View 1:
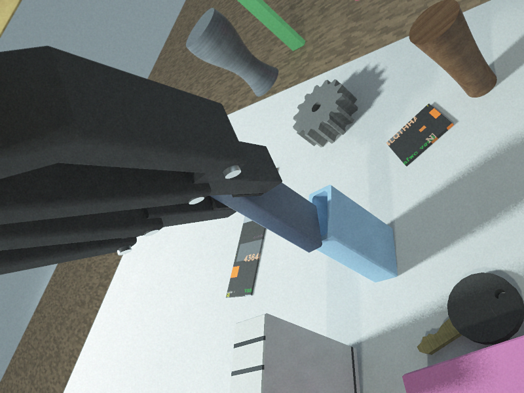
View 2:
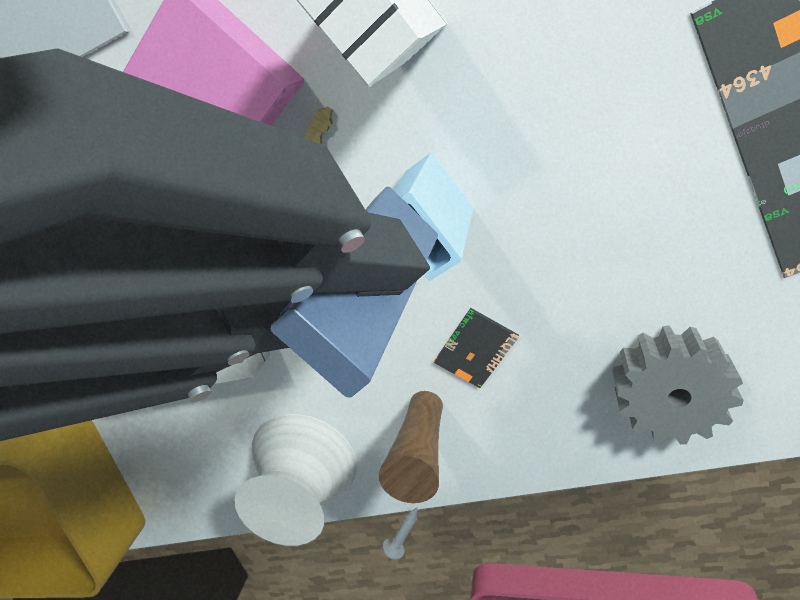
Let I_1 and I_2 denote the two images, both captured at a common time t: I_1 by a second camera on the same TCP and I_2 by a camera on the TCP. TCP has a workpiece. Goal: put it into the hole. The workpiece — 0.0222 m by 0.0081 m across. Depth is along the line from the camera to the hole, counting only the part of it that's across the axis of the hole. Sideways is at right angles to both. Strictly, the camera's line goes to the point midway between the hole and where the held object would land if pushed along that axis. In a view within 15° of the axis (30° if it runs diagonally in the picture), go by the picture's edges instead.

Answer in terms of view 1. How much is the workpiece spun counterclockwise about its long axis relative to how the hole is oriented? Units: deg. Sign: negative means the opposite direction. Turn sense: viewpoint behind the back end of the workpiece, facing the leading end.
9
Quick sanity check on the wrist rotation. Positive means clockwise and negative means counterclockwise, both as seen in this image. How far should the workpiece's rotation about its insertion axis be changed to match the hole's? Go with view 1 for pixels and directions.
9°
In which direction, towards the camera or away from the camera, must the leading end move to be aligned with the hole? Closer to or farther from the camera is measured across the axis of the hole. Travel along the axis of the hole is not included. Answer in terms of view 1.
Away
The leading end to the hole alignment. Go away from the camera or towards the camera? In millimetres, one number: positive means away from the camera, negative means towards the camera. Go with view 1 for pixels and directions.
4.6
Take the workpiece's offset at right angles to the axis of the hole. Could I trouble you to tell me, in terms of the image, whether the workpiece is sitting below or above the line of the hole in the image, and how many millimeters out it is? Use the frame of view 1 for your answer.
Below, 7.1 mm
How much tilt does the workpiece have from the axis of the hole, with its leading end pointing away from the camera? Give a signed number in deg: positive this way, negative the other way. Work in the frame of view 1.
3
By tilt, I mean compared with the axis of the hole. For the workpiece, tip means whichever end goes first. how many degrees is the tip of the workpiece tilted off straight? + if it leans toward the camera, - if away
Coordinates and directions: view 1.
-3°
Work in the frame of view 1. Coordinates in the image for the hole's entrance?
(319, 214)
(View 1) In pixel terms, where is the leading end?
(312, 228)
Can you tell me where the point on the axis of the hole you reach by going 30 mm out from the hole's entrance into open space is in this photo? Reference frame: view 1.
(272, 184)
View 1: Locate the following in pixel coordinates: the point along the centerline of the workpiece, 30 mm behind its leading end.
(265, 199)
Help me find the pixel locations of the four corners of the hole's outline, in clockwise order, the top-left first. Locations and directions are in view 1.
(312, 196), (327, 189), (327, 233), (311, 240)
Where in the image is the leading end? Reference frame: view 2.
(405, 218)
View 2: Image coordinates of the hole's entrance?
(419, 238)
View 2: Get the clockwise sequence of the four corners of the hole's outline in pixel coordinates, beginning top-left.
(385, 217), (408, 201), (453, 258), (430, 273)
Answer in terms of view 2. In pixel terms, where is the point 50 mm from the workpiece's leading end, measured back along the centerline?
(360, 290)
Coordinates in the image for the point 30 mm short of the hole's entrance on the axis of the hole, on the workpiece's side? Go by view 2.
(403, 277)
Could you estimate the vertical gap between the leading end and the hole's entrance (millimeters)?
3.1 mm
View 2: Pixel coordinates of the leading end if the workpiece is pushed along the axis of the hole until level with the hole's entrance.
(407, 215)
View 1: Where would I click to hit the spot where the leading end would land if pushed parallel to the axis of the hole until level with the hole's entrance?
(316, 231)
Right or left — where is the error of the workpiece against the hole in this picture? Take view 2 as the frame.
Left
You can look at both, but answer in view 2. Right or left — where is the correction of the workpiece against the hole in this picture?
Right
